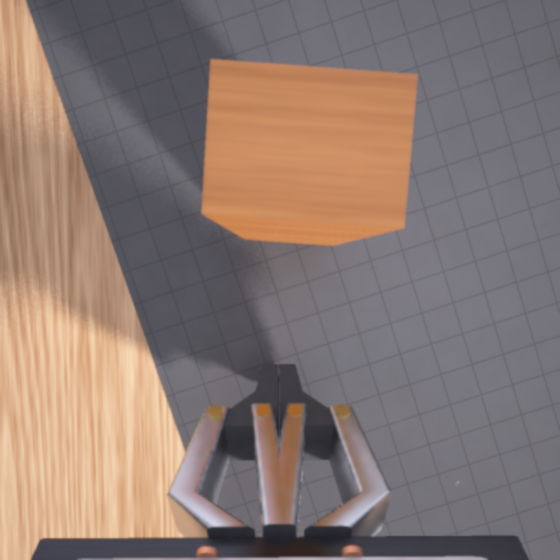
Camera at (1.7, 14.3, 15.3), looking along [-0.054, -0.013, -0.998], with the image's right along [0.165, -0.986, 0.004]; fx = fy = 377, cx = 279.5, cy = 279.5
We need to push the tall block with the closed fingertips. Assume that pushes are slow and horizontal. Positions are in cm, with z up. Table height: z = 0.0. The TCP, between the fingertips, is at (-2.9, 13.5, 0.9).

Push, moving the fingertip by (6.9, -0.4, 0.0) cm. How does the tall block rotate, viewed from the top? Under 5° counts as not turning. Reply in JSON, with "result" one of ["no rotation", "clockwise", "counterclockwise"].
{"result": "counterclockwise"}

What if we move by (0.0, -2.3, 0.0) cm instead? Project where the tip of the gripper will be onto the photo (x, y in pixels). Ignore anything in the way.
(337, 390)
